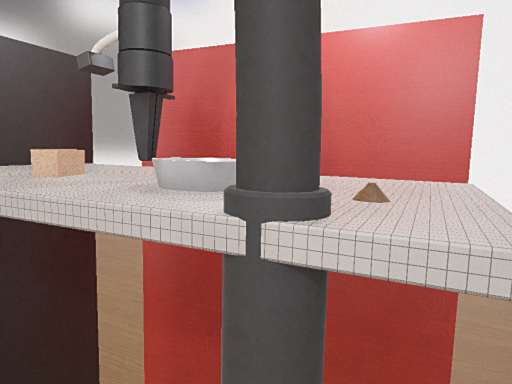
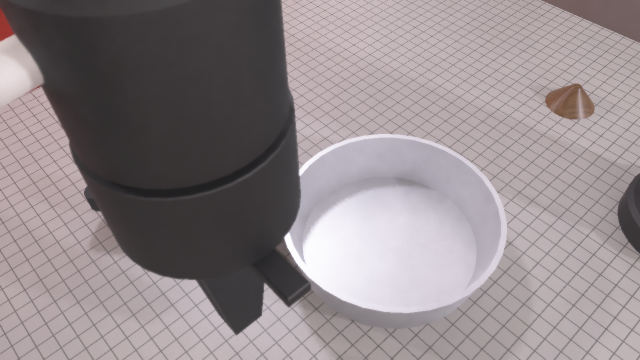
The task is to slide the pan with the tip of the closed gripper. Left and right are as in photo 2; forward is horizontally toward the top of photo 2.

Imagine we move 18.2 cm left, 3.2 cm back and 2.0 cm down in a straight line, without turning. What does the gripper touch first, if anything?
Nothing
